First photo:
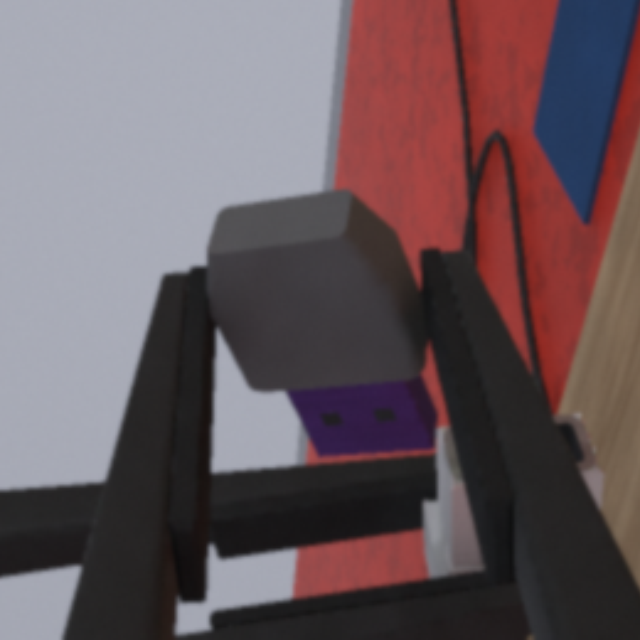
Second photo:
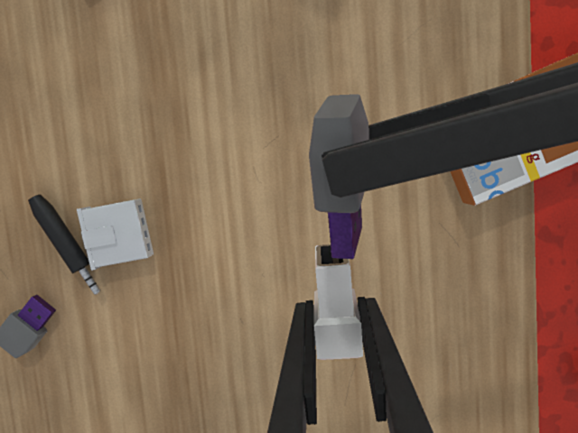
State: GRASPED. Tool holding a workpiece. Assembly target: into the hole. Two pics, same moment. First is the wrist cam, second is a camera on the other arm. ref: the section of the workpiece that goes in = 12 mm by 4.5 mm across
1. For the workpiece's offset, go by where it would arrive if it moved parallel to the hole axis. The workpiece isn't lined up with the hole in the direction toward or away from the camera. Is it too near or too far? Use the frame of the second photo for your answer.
Too near

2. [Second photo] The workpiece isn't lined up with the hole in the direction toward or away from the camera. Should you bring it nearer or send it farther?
Farther

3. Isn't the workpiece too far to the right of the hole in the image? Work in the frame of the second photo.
Yes

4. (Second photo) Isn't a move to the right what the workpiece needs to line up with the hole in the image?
No

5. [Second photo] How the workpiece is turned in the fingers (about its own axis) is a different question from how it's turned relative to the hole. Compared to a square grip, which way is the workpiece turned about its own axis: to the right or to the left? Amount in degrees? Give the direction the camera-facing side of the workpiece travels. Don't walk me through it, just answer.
left, 13 degrees

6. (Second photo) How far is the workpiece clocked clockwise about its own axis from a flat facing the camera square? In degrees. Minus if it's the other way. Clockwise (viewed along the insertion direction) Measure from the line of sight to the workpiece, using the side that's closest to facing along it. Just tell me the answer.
12

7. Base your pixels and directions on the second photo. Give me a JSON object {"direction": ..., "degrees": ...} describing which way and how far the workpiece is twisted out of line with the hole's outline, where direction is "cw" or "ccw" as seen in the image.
{"direction": "cw", "degrees": 15}

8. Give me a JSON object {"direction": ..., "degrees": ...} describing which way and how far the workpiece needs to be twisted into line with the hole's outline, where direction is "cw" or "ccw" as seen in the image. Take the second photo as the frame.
{"direction": "ccw", "degrees": 15}

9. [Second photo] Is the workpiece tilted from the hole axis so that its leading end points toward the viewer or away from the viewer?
away

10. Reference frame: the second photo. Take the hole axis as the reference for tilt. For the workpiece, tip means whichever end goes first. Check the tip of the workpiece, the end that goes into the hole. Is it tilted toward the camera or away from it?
Away from it

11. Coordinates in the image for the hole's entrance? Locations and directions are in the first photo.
[518, 447]

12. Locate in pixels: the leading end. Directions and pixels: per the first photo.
[378, 436]

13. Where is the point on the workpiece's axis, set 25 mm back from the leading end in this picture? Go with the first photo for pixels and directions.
[294, 254]

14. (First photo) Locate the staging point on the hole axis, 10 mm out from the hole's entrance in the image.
[520, 380]

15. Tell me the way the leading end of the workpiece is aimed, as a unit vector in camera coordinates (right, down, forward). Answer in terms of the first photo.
[0.36, 0.80, 0.48]

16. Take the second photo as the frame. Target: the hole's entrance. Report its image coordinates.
[331, 254]

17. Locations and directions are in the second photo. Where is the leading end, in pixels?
[347, 242]

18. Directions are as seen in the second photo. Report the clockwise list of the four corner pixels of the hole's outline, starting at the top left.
[320, 246], [340, 244], [343, 263], [321, 264]

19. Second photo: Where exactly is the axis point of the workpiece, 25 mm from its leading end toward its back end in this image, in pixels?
[339, 127]

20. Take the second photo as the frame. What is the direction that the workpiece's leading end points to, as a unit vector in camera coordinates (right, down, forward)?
[0.12, 0.85, 0.50]

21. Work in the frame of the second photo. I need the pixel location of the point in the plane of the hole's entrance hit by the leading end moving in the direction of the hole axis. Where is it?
[350, 277]

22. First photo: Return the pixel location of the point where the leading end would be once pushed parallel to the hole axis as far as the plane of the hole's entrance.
[381, 489]

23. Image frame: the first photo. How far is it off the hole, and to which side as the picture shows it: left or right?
13.9 mm to the left

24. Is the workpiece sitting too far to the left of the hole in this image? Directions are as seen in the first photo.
Yes

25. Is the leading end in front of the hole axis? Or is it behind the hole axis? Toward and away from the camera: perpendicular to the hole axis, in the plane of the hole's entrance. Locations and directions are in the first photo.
in front

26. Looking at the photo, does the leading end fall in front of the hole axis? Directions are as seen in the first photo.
yes
